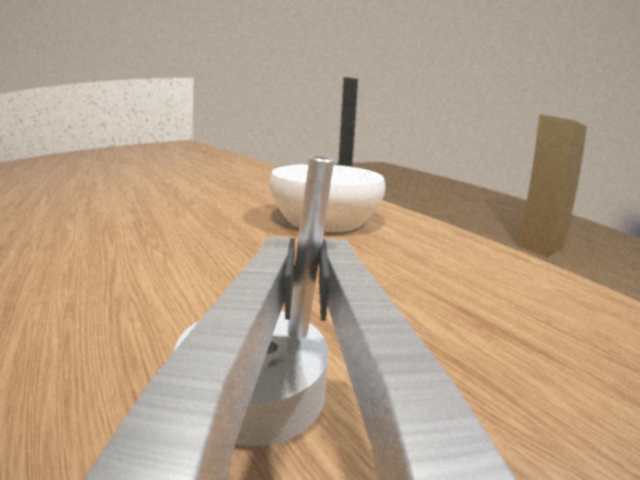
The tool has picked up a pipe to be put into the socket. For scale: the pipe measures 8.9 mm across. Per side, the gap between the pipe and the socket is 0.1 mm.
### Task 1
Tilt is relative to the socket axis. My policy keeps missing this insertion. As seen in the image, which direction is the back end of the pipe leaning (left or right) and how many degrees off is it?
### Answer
Right, 5 degrees
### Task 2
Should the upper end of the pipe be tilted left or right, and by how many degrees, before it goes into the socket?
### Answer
Left, 5 degrees
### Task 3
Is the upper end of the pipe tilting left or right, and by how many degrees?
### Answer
Right, 5 degrees
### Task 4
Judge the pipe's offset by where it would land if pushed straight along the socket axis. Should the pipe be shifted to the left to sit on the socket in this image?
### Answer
Yes
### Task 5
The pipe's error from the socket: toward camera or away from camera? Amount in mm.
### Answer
Away from camera, 7 mm.
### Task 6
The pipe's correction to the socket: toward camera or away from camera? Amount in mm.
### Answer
Toward camera, 7 mm.
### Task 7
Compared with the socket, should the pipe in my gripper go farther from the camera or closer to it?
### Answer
It should go closer to the camera.
